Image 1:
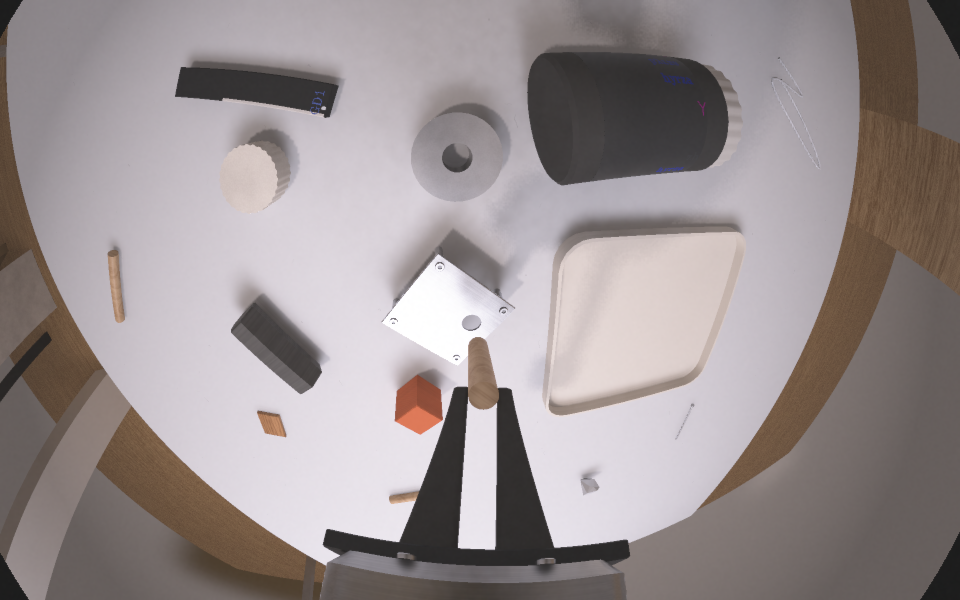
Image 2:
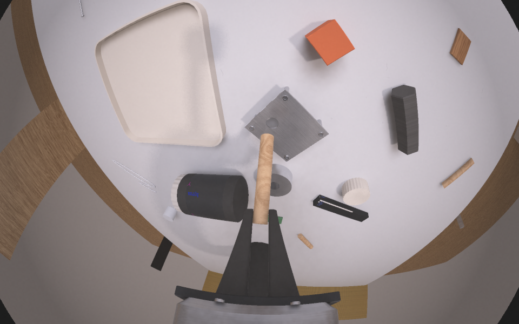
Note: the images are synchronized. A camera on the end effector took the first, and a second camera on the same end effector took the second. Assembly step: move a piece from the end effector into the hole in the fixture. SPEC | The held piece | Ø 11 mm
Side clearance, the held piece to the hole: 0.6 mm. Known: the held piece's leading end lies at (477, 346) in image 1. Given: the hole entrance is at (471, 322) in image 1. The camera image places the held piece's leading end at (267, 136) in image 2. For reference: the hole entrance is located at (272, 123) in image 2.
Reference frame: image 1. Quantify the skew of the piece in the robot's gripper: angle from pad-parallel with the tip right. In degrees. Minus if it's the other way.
-3
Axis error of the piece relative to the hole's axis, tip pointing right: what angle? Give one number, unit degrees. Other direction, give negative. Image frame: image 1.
1
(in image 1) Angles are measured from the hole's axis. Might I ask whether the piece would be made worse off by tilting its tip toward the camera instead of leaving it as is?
No
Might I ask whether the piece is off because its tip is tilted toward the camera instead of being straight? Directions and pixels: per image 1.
No
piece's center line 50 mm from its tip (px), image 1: (481, 376)
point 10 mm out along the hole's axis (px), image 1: (473, 332)
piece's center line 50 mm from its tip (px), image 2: (262, 196)
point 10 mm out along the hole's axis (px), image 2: (270, 128)
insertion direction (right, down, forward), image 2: [0.20, -0.67, 0.72]
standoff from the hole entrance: 23.1 mm
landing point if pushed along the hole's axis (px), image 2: (271, 122)
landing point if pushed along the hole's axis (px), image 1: (473, 322)
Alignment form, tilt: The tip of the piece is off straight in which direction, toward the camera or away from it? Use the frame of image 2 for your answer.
The tip is off straight by 23° toward the camera.
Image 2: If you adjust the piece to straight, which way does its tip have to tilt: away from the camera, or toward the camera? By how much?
Away from the camera, 23 degrees
